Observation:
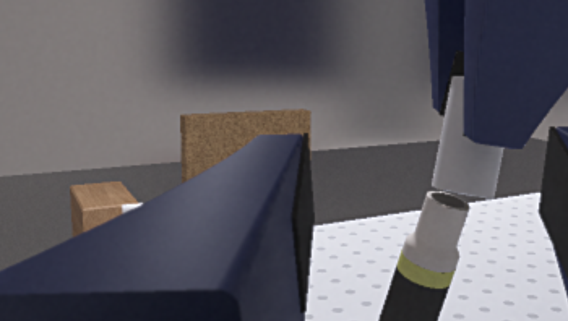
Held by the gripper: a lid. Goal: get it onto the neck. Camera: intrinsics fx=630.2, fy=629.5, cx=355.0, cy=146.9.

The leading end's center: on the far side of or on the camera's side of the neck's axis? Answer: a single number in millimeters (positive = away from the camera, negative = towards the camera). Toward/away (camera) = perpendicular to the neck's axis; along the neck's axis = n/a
-0.7
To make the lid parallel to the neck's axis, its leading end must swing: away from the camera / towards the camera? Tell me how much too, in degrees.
away, 13 deg
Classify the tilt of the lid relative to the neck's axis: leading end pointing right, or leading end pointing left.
right
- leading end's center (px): (462, 192)
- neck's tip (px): (448, 200)
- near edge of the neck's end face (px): (446, 206)
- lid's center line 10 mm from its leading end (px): (469, 158)
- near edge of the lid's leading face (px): (461, 194)
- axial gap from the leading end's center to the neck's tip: 3.7 mm
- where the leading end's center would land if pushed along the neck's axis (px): (458, 204)
